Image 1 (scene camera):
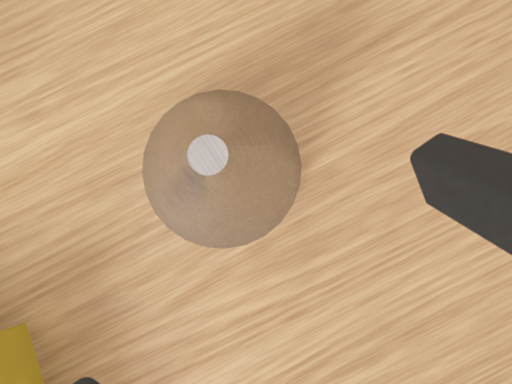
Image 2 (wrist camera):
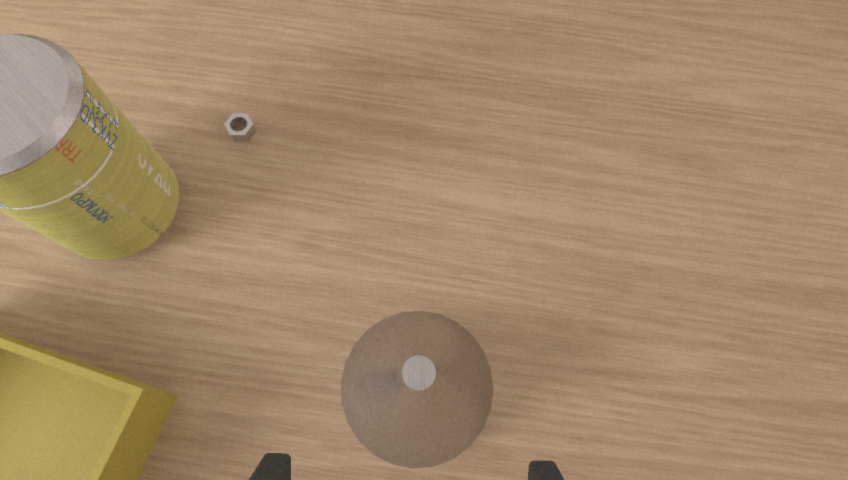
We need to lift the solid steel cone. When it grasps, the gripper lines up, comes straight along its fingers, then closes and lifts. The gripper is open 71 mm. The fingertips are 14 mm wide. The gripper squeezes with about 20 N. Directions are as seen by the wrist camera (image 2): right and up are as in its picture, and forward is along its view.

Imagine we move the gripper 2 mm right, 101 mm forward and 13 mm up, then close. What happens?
It slips out of the fingers as they lift.
